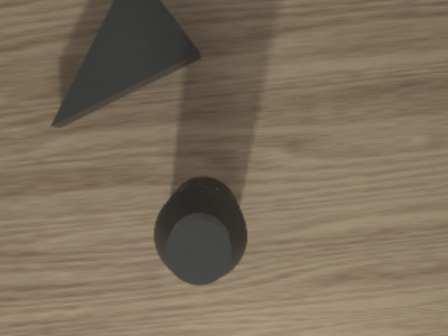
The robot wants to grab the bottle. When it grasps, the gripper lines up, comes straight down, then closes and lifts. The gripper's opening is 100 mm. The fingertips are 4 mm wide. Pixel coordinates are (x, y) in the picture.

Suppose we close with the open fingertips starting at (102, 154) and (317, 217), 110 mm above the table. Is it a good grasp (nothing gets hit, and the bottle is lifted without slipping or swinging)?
No.
